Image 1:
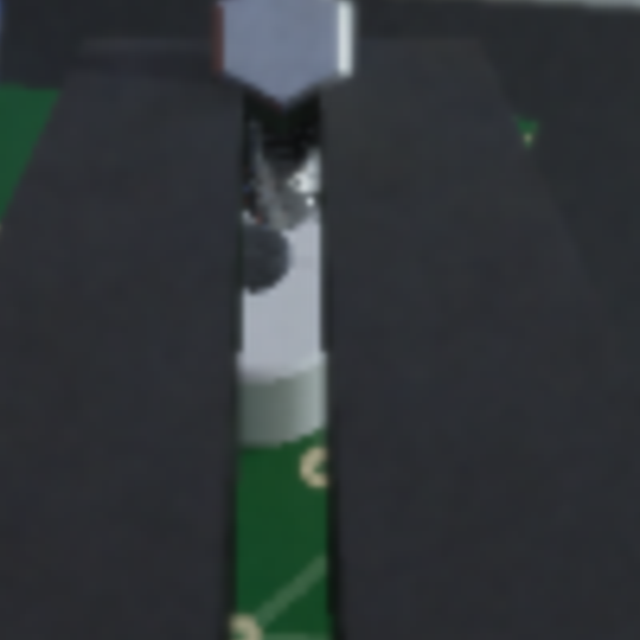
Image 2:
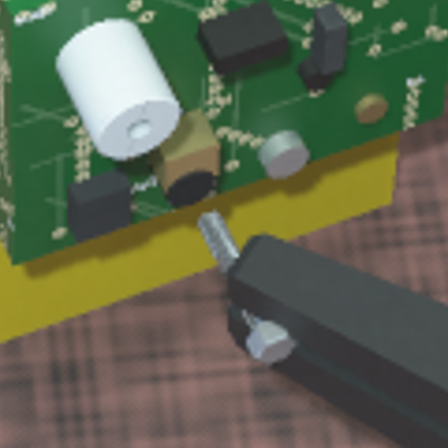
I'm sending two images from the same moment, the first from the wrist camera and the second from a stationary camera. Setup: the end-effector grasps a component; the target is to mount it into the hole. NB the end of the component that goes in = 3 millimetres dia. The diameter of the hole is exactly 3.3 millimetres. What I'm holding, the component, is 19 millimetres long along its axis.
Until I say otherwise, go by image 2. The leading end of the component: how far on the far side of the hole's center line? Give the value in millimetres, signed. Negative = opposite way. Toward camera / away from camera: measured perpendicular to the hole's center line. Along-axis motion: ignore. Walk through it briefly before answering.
Image 2: tip at (208, 219), hole at (139, 129)
Image 1: tip at (281, 196), hole at (253, 256)
Let g be the gap along the axis, d the offset away from image 2's camera, and s the offset to the right in image 2
s ≈ 2.3 mm
In image 2 it looks 12.7 mm out along the axis: 0.84 g + 0.54 d = 12.7
In image 1 it looks 1.2 mm across the axis (right is positive): -0.98 d + 0.2 s = 1.2
Solving: g = 15.6 mm, d = -0.8 mm
=> -0.8
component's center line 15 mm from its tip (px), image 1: (281, 72)
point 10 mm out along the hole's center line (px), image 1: (252, 187)
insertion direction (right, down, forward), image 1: [0.00, 0.37, 0.93]
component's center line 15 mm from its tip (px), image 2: (263, 323)
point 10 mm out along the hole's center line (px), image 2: (173, 195)
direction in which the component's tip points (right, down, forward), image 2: [-0.40, -0.64, 0.66]
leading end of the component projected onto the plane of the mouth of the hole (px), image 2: (155, 117)
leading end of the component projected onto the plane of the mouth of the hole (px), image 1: (281, 302)
